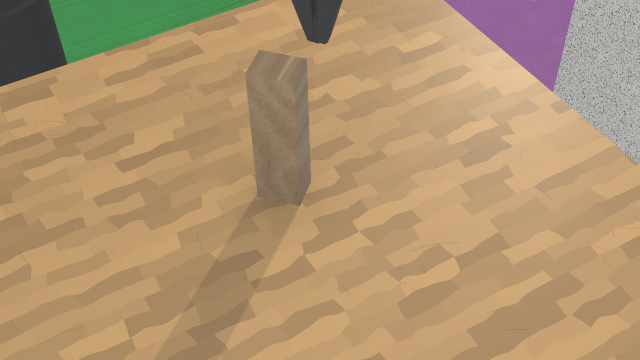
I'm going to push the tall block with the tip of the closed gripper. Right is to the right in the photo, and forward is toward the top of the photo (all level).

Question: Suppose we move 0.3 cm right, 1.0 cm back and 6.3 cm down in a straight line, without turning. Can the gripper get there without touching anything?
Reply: Yes
